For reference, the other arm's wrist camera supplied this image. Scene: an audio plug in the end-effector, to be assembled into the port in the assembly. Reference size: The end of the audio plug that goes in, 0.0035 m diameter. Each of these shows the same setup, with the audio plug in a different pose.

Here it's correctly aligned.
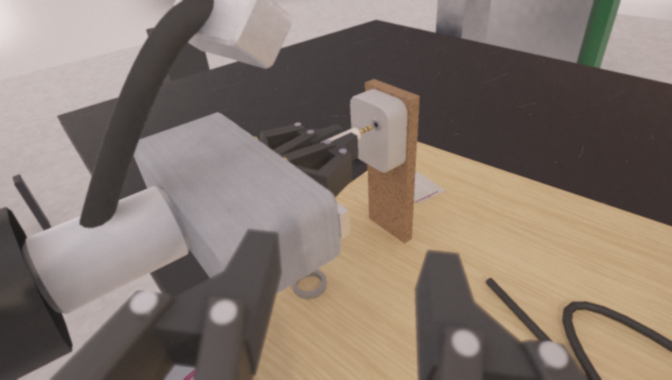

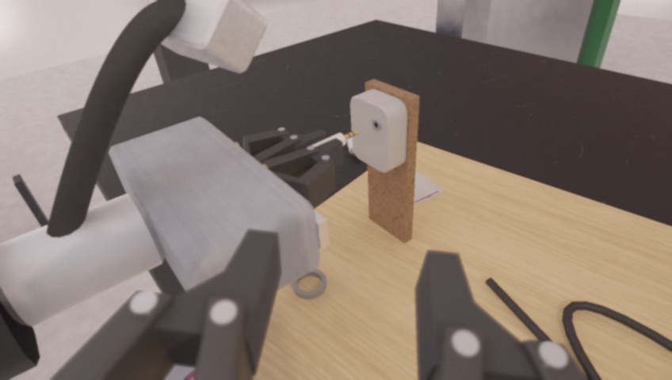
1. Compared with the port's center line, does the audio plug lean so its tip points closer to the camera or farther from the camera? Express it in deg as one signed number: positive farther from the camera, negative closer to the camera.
0
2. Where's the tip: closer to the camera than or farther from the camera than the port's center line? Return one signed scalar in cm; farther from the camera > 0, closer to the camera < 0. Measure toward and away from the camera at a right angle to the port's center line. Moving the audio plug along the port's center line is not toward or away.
-0.1
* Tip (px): (357, 131)

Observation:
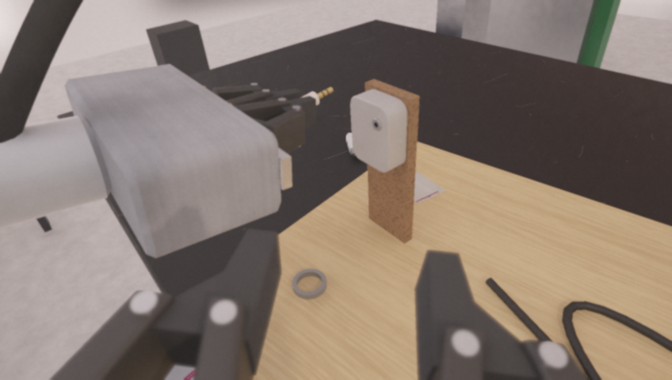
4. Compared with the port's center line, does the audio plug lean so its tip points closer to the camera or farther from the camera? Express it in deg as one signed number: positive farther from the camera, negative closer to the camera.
-3
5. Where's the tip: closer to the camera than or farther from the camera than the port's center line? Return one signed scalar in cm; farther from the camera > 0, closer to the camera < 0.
-0.4
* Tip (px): (332, 89)

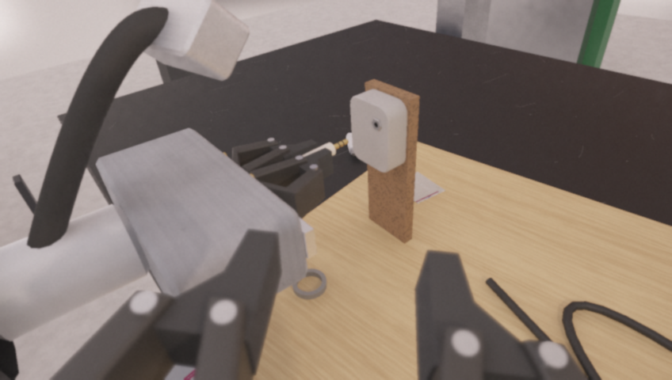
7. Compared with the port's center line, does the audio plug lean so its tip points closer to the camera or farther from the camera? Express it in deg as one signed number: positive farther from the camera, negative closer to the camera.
0
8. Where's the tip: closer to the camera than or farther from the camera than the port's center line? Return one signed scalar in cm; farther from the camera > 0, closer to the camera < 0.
+0.1
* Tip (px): (347, 140)

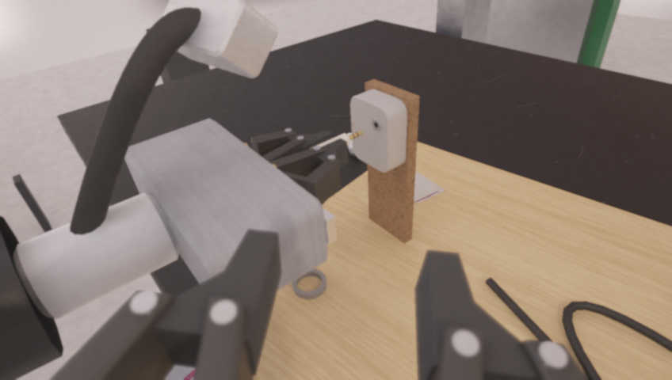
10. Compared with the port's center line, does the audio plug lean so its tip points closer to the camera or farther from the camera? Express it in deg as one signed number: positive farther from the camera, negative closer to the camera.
0
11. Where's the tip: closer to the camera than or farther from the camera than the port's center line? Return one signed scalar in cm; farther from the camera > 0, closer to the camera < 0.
+0.7
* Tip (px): (361, 132)
